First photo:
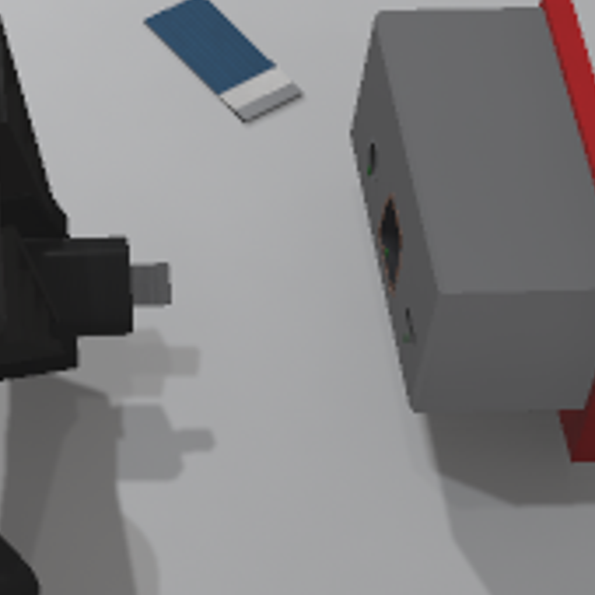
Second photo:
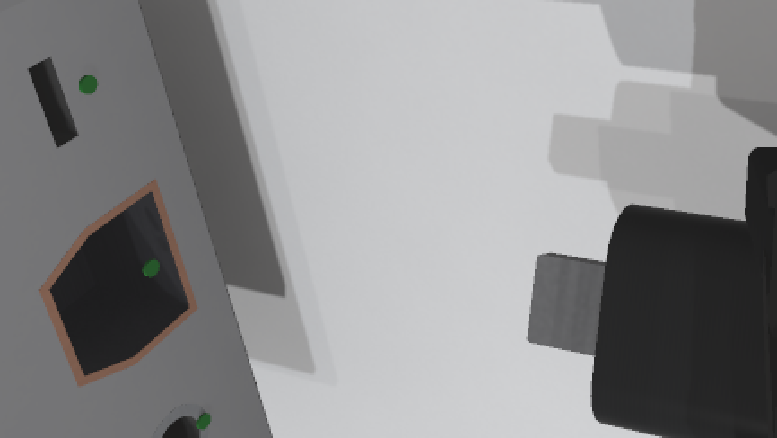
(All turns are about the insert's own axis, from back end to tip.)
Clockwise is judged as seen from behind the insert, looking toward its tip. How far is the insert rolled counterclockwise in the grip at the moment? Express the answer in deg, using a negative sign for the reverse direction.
-13.6
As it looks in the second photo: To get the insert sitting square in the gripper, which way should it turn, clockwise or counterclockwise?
Counterclockwise
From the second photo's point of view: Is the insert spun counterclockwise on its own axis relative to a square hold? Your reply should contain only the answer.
No
